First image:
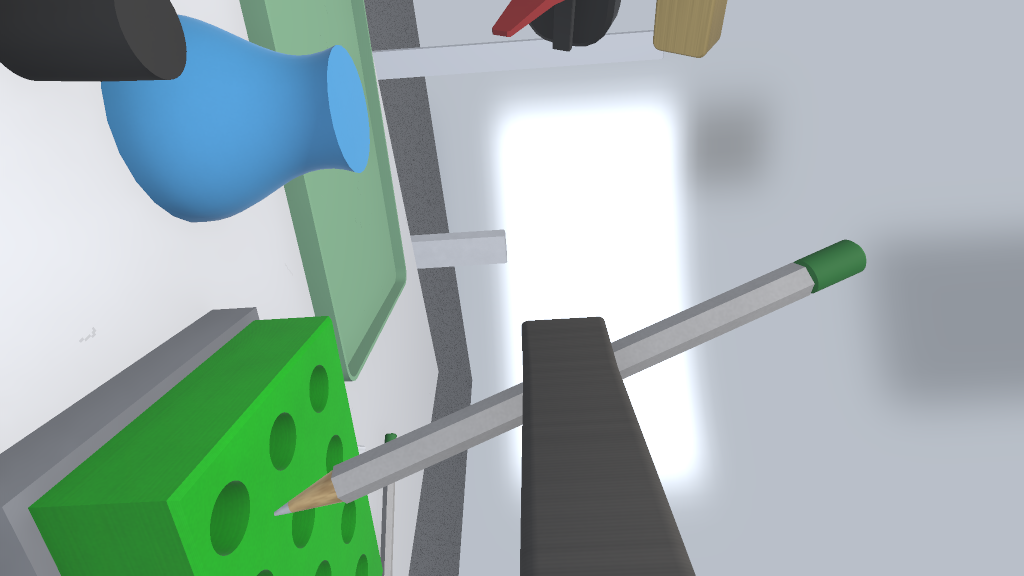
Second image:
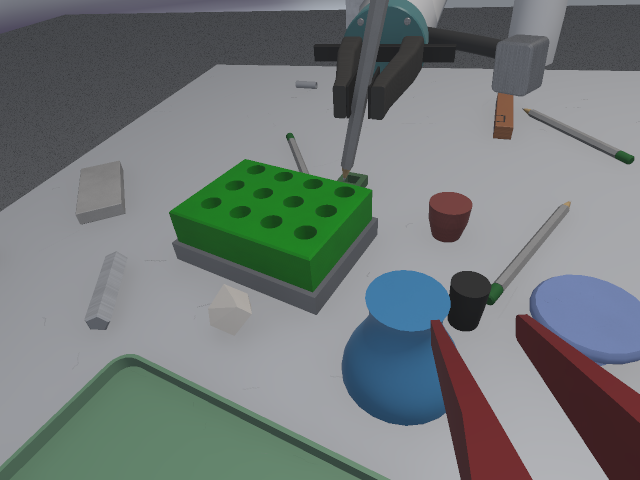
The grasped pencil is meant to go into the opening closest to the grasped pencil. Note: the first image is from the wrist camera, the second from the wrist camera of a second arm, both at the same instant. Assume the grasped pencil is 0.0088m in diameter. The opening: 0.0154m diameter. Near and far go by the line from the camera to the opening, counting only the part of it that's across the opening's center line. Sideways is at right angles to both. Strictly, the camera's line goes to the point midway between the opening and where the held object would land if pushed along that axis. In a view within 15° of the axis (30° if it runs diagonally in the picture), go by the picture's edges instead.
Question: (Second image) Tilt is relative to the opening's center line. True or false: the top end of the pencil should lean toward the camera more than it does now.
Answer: False
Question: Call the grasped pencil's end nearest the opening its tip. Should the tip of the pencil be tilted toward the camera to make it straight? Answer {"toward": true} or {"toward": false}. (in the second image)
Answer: {"toward": true}
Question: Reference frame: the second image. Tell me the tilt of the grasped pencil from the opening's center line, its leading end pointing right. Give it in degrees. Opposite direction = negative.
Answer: -9
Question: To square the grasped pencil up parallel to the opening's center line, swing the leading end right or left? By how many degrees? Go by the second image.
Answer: right, 9°
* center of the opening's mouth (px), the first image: [231, 517]
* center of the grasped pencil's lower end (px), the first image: [274, 514]
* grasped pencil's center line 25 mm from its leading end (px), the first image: [379, 467]
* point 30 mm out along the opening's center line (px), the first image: [363, 510]
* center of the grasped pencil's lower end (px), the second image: [344, 180]
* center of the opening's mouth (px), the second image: [344, 191]
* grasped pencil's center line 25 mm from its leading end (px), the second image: [348, 155]
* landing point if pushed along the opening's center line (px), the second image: [344, 192]
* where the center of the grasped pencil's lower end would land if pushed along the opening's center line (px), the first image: [231, 516]
